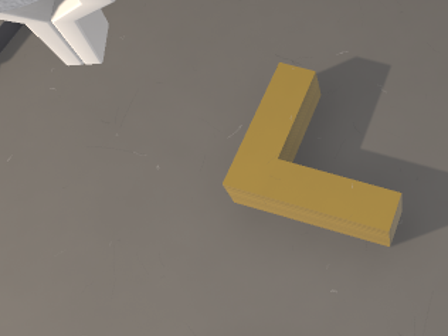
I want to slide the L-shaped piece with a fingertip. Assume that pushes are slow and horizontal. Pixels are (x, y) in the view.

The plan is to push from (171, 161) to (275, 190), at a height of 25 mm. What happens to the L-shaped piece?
It slides, and turns counterclockwise by about 25° (seen from above).
